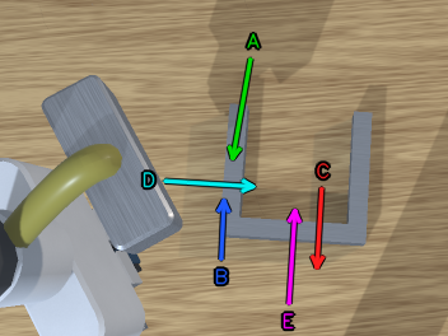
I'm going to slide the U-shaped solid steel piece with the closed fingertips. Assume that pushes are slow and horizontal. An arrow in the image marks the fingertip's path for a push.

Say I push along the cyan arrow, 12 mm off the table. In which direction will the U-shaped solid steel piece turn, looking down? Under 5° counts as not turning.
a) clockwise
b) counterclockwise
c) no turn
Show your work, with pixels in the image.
The push goes from (165, 181) to (253, 186).
In the image, it goes mostly right.
The center of mass is at (295, 191).
The push's line passes through the center of mass.
Pushing right, through the center of mass, slides it with almost no turn.
Answer: c
